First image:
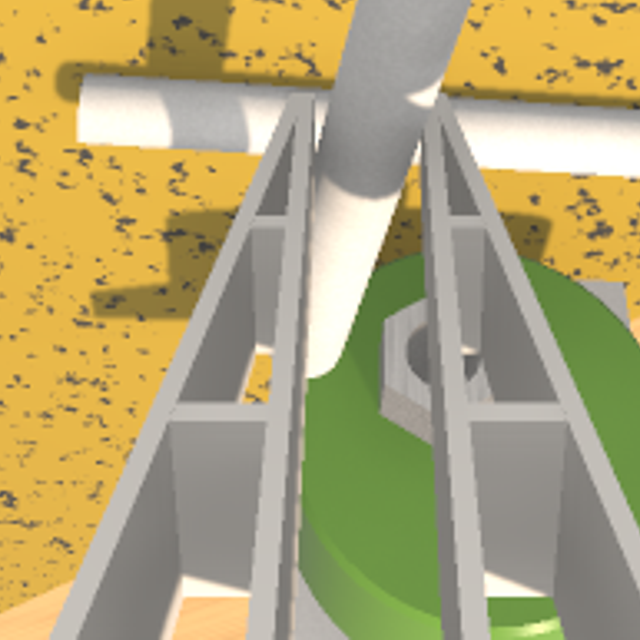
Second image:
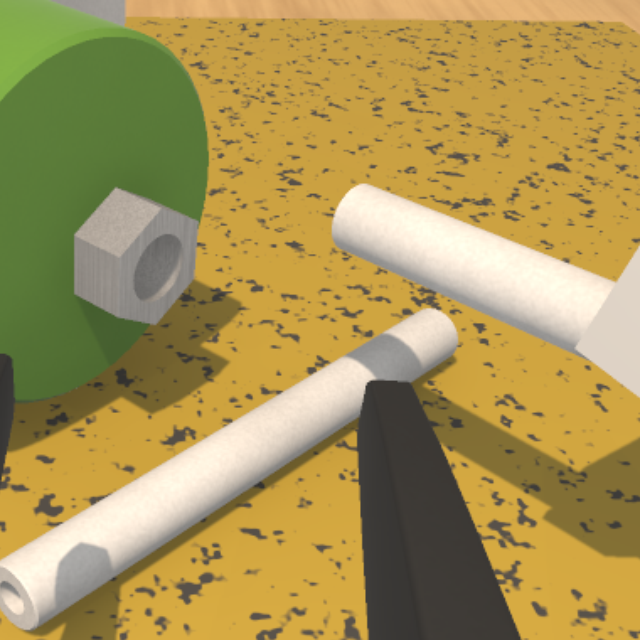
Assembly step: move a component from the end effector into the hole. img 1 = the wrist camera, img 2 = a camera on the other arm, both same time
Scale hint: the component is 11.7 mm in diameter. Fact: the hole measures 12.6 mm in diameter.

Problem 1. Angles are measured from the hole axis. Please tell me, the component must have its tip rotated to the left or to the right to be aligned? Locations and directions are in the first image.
To the right.

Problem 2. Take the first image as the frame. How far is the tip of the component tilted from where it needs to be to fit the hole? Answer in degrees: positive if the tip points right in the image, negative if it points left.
-7°

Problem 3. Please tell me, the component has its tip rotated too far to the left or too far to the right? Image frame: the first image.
Too far to the left.

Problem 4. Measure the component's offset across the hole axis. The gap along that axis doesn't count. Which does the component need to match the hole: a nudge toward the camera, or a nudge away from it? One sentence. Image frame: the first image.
It needs a nudge away from the camera.

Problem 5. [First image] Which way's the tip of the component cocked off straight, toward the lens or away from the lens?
Away

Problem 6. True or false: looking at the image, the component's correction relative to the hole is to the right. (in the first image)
True
